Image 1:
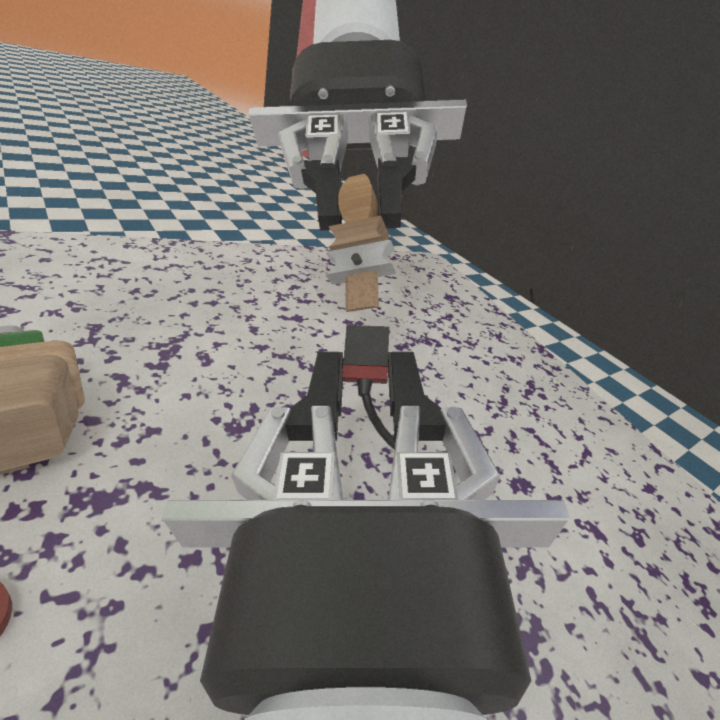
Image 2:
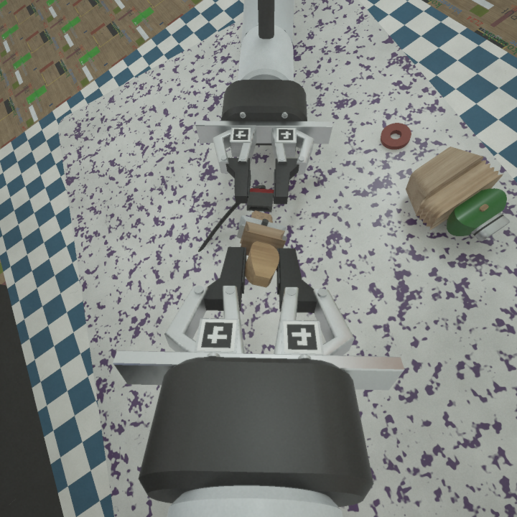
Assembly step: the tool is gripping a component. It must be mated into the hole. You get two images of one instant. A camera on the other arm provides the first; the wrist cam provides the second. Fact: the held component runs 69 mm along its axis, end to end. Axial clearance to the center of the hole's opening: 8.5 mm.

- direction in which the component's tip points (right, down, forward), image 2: [0.01, -0.62, 0.79]
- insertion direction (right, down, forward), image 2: [0.09, -0.67, 0.74]
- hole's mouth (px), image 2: (259, 208)
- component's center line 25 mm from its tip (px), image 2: (262, 233)
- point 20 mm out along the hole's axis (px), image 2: (256, 225)
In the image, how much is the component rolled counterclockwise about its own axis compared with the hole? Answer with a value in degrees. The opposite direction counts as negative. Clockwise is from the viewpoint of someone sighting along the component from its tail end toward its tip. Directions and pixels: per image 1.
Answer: -15
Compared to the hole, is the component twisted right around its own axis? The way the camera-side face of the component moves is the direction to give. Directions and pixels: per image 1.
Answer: no
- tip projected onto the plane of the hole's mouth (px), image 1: (360, 326)
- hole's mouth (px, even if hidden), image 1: (367, 328)
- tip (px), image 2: (262, 213)
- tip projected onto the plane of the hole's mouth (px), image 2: (263, 207)
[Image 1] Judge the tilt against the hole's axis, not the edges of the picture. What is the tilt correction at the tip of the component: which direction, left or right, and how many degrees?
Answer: Left, 5°
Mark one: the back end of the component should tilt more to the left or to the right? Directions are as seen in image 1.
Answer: right
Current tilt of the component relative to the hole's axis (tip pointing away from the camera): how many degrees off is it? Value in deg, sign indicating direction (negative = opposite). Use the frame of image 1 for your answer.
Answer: +4
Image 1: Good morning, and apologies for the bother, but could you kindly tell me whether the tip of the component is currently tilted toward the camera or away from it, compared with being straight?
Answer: Away
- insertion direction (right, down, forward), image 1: [-0.05, 0.91, -0.41]
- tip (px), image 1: (361, 308)
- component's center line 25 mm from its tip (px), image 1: (360, 258)
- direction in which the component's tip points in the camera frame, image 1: [0.02, 0.94, -0.34]
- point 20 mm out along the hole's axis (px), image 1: (370, 288)
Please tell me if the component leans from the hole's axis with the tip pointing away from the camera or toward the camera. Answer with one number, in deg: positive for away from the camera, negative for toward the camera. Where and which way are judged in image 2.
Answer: +5
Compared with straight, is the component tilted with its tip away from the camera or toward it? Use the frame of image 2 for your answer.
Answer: It's tilted with its tip away from the camera.
